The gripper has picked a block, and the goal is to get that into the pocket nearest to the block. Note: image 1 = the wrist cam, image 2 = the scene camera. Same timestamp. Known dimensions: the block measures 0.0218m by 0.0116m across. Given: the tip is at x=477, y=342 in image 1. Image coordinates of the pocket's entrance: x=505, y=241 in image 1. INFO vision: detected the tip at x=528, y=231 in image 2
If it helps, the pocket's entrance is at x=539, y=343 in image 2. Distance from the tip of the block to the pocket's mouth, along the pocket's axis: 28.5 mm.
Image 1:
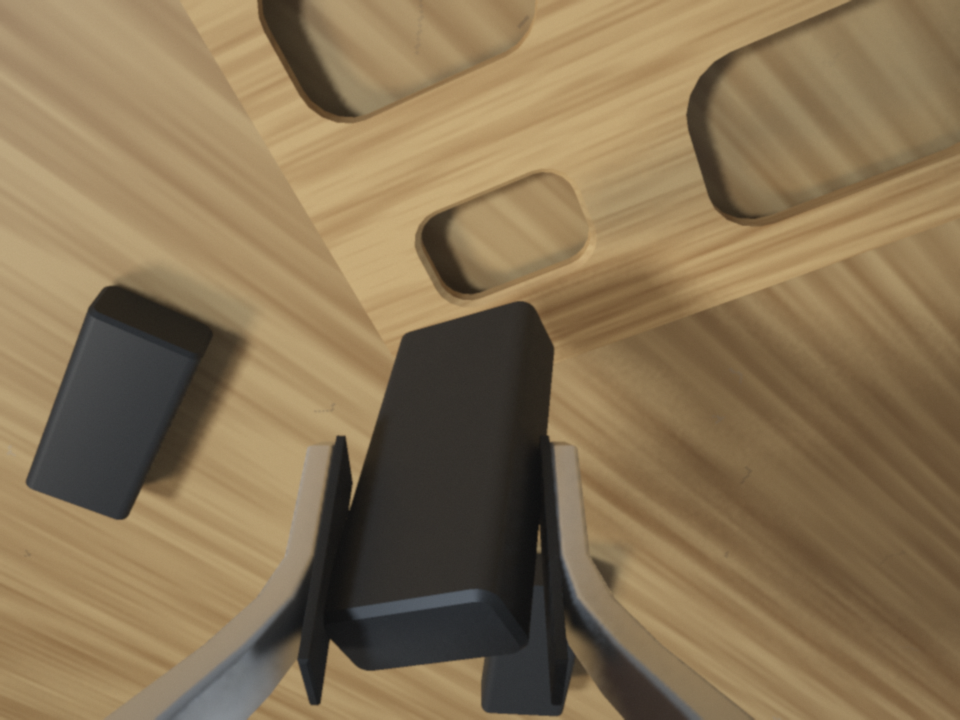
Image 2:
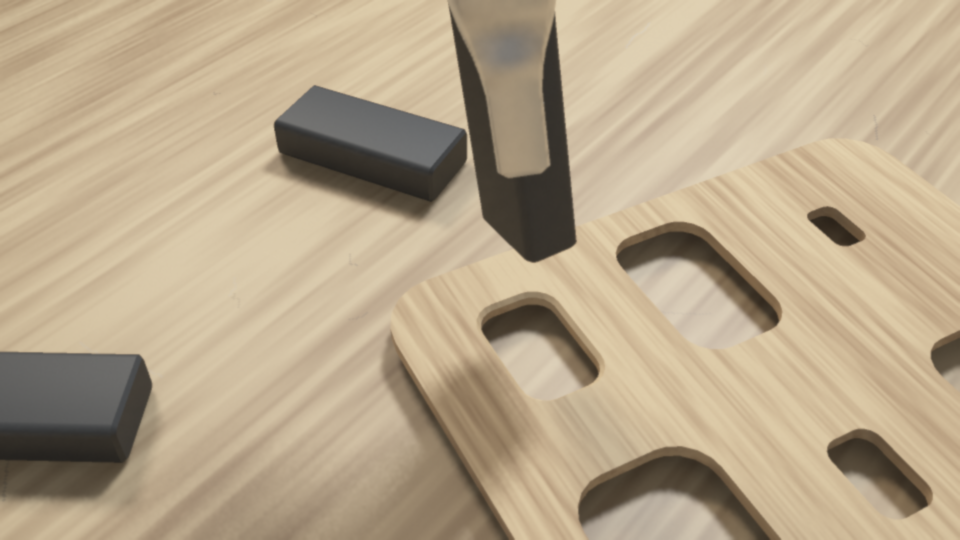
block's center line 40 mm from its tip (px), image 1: x=434, y=564
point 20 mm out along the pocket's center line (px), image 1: x=509, y=297
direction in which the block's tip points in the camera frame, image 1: [0.12, -0.65, 0.75]
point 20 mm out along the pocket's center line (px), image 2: x=543, y=278
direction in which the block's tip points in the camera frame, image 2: [0.14, 0.79, 0.60]
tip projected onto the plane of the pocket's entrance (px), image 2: x=524, y=327
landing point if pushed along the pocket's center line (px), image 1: x=477, y=255
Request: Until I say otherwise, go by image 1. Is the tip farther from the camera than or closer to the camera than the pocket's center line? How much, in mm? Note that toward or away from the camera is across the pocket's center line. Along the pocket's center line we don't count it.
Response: farther, 2.6 mm
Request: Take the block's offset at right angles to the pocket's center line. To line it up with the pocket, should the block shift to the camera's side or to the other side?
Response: the camera's side
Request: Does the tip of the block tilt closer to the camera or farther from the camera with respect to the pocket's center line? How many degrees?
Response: closer, 7 degrees
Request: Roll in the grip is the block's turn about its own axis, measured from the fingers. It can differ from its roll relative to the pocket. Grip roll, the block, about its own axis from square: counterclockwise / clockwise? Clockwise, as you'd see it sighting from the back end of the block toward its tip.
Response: counterclockwise
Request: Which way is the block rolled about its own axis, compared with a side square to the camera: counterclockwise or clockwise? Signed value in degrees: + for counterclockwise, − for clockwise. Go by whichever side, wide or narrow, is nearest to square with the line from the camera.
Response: +33
